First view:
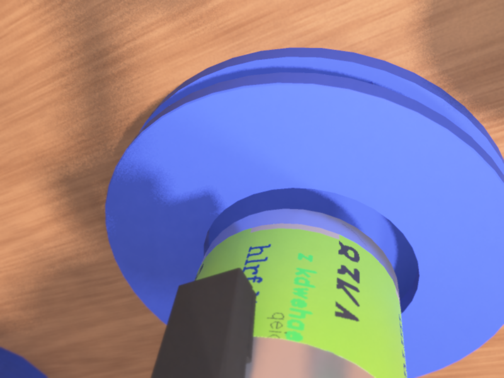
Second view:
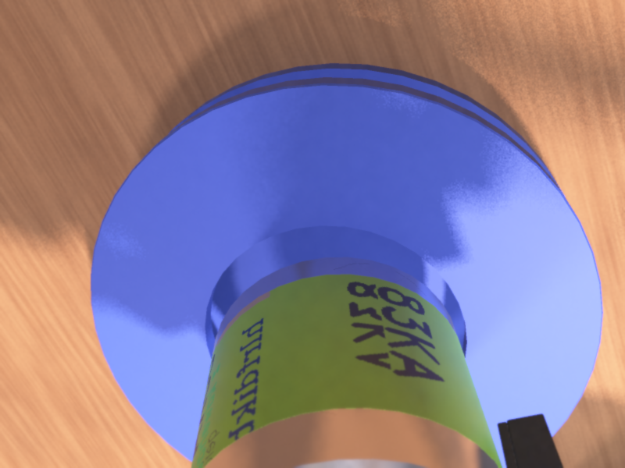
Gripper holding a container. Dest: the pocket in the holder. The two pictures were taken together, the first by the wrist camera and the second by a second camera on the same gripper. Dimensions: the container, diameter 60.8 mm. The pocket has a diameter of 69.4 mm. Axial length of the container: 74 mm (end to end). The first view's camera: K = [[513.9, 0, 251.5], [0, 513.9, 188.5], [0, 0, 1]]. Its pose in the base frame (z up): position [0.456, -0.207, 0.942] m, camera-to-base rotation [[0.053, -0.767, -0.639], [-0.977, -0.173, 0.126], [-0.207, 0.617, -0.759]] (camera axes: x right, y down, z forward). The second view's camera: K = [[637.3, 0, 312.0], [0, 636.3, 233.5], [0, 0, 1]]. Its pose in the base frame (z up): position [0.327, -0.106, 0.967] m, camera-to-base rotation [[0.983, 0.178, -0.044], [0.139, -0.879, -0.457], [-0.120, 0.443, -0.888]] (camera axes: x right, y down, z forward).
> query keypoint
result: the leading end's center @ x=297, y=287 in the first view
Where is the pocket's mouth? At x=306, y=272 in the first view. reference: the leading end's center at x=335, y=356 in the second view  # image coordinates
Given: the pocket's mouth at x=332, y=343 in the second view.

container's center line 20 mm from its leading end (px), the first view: x=289, y=335
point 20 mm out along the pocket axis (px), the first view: x=298, y=322
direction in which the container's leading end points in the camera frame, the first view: [0.18, -0.51, 0.84]
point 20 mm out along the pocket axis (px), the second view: x=325, y=393
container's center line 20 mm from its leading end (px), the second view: x=339, y=413
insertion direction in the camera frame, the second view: [0.12, -0.44, 0.89]
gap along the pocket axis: 8 mm
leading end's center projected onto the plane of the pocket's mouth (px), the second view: x=338, y=337
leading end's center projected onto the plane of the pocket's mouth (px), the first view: x=300, y=268

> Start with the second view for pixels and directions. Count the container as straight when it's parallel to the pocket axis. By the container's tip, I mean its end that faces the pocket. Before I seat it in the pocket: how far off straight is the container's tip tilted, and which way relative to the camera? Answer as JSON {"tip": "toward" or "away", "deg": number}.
{"tip": "toward", "deg": 2}

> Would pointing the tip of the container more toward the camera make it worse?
Yes

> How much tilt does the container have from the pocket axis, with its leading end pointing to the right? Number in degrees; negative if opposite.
-8

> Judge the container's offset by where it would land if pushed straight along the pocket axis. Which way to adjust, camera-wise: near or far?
Far.

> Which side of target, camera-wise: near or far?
Near.

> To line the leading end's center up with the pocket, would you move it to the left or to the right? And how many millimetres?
1 mm left

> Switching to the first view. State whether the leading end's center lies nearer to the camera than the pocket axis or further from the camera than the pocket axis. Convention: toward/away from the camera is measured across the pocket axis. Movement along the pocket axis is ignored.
nearer

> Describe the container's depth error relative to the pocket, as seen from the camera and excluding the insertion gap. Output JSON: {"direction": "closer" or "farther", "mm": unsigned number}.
{"direction": "closer", "mm": 1}
